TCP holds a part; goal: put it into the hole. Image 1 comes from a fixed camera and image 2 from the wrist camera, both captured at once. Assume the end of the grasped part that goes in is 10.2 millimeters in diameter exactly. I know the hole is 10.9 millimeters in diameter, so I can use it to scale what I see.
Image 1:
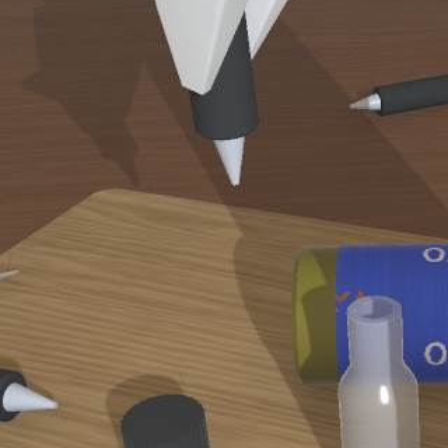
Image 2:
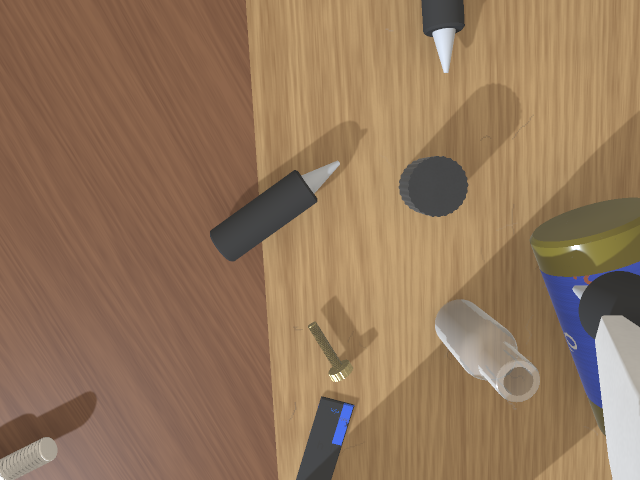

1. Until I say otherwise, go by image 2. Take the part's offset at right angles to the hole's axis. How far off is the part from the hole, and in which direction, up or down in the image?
43 mm up
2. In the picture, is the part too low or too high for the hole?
It's too high in the picture.
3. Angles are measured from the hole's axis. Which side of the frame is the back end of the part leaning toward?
Left
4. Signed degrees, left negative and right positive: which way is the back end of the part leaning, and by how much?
-3°
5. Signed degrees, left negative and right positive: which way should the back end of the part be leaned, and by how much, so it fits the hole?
+3°
